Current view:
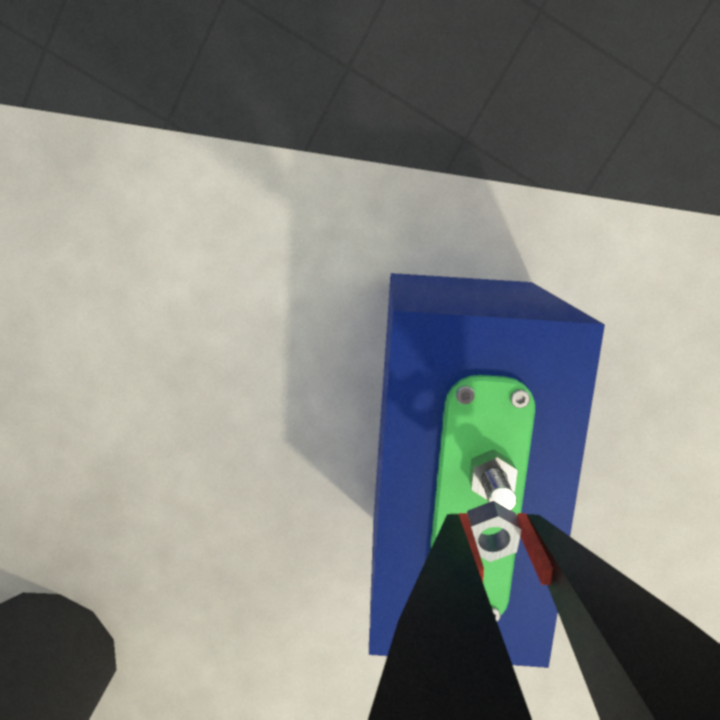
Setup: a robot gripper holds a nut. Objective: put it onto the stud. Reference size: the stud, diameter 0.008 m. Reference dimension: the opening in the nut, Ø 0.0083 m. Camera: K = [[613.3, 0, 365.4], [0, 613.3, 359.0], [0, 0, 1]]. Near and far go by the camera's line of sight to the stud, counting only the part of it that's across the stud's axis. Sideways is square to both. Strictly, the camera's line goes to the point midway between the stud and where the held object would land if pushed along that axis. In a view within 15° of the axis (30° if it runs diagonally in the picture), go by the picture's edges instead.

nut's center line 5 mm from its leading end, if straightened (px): [492, 532]
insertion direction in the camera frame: [0.03, -0.26, 0.97]
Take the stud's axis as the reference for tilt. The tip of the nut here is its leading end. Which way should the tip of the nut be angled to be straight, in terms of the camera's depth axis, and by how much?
Away from the camera, 10°
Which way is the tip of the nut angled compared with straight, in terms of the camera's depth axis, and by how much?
Toward the camera, 10°
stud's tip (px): [502, 500]
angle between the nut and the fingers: 10°
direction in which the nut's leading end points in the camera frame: [0.01, -0.42, 0.91]
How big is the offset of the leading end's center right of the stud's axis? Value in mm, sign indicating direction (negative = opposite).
-5.2
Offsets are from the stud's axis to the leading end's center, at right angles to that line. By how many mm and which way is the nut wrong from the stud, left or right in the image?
5.2 mm left
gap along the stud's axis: 10.2 mm
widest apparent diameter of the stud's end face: 28 px
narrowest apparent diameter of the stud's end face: 24 px
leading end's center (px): [489, 522]
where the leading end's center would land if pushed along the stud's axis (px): [483, 503]
